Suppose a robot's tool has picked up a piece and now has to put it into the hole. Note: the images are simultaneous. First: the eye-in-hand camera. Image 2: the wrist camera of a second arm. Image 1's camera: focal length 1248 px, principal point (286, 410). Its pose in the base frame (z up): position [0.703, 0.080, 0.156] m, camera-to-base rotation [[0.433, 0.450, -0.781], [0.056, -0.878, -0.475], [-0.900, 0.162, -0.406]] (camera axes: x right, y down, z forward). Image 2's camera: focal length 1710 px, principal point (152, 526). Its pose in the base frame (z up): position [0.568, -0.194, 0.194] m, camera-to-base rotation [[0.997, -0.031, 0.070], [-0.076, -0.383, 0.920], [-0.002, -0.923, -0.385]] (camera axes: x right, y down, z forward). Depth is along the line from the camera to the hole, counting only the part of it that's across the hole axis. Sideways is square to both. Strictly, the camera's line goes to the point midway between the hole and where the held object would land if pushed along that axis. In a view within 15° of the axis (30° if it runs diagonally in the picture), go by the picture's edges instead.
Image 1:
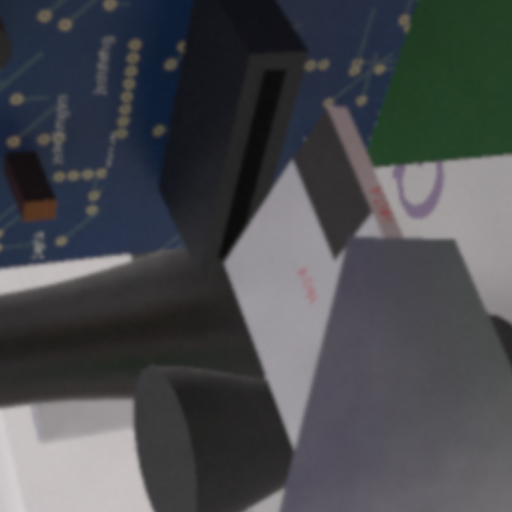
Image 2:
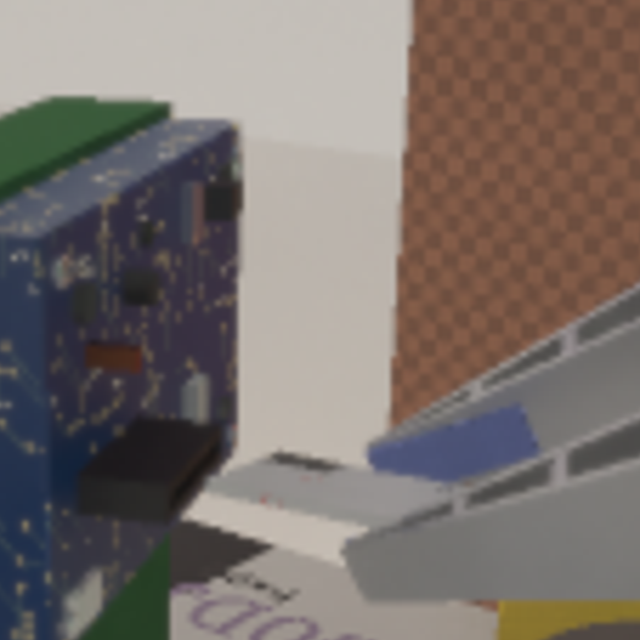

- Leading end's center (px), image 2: (242, 471)
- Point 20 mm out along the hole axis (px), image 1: (328, 312)
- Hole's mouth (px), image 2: (196, 472)
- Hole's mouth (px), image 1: (250, 170)
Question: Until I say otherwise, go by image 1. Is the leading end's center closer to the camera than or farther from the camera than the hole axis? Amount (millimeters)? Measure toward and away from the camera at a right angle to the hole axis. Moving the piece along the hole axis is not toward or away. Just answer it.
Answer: Closer, 2.4 mm
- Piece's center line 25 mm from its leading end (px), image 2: (399, 503)
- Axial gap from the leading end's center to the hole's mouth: 6.2 mm
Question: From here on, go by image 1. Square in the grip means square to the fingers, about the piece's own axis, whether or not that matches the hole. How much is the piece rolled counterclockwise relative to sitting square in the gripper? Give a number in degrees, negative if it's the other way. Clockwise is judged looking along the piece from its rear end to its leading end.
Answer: -20
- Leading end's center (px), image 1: (280, 189)
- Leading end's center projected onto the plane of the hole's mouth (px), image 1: (256, 147)
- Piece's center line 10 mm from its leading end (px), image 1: (315, 275)
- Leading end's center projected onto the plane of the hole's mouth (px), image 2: (202, 466)
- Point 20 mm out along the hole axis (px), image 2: (328, 487)
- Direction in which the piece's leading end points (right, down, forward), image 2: [-0.86, -0.20, 0.47]
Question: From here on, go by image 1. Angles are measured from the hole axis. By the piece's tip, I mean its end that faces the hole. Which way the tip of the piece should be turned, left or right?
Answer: It should be turned to the left.
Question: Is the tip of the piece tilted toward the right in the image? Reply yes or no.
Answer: yes
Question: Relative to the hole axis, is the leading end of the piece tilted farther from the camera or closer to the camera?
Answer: Closer
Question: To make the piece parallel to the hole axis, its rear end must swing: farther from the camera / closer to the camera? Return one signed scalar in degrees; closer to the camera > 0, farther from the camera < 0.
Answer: 10
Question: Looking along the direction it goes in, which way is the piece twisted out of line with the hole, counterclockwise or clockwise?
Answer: It's twisted 8° clockwise out of line.
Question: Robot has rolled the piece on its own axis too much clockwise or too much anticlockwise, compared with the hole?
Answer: clockwise
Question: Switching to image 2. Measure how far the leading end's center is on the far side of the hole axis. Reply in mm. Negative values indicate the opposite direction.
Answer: 2.8
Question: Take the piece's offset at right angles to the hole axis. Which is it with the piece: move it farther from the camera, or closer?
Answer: Move it closer to the camera, 2.8 mm.
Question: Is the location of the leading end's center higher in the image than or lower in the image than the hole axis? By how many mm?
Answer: Higher, 1.0 mm
